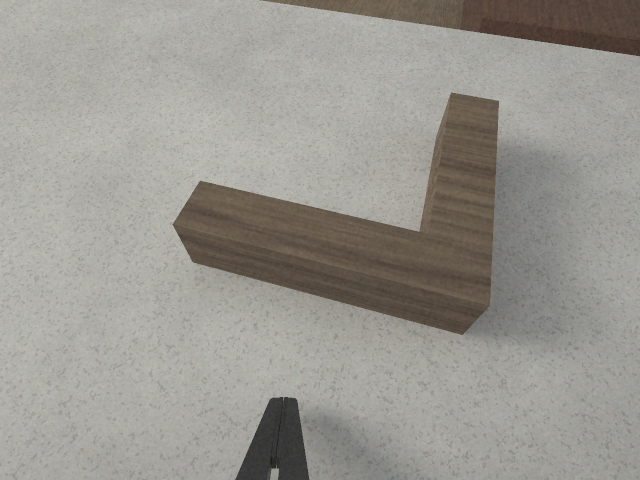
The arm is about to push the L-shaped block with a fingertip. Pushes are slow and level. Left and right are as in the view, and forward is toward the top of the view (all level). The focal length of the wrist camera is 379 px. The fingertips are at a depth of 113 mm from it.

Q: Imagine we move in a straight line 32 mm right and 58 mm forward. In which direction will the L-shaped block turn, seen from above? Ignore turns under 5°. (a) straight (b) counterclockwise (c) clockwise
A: a

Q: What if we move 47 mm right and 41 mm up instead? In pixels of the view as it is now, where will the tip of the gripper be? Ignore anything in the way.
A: [496, 362]

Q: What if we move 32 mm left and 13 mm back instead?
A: [165, 452]
